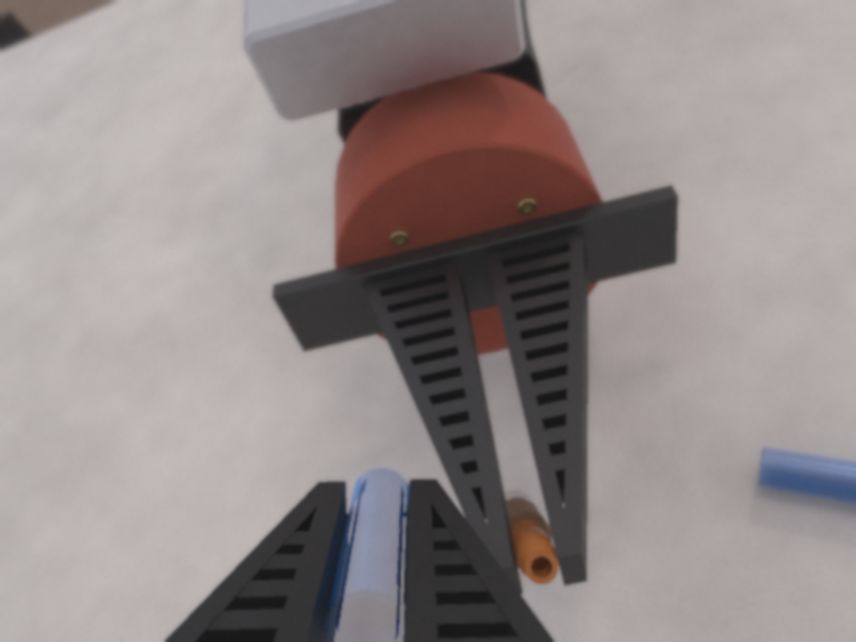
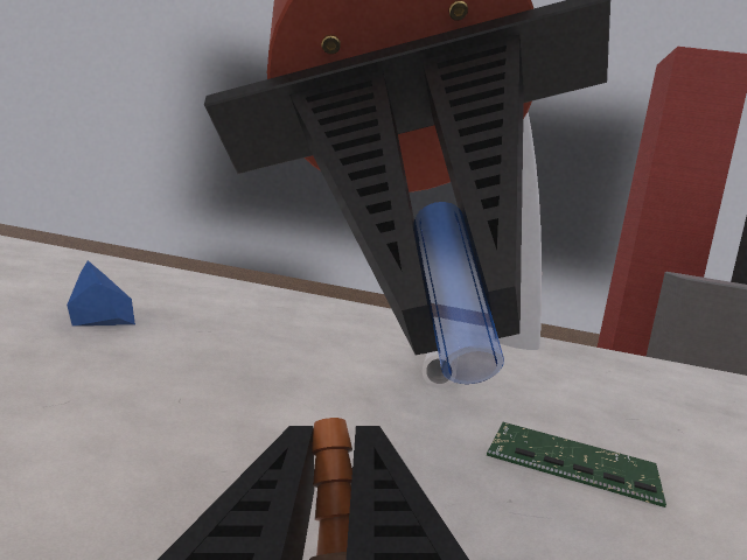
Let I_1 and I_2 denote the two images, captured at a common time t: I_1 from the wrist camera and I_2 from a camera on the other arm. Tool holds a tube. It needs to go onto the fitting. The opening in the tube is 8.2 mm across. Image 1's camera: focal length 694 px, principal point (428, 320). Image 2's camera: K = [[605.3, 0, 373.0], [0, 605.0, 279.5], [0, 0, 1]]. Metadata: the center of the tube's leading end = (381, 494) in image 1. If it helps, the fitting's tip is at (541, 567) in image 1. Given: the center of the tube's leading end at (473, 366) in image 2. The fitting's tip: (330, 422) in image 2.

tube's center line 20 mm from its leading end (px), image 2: (452, 281)
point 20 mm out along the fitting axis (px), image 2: (323, 327)
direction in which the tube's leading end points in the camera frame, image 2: [0.08, 0.70, -0.71]
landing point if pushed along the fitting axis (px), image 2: (474, 375)
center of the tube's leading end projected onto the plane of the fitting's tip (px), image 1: (382, 493)
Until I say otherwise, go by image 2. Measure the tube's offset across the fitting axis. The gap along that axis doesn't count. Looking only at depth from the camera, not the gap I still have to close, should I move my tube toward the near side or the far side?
Toward the far side.
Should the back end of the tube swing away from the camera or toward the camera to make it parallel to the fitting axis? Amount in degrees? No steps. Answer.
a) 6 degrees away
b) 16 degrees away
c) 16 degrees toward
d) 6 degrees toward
c
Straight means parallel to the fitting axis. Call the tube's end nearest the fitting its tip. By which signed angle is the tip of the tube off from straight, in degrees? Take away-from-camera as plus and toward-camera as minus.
-16°
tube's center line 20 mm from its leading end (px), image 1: (375, 553)
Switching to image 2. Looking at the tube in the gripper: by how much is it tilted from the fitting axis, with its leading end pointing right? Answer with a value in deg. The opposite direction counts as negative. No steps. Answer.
0
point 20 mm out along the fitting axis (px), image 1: (560, 603)
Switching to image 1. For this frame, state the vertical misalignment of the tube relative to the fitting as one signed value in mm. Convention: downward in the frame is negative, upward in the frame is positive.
+13 mm
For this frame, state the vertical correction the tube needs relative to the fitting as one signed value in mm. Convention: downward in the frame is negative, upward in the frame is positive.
-13 mm
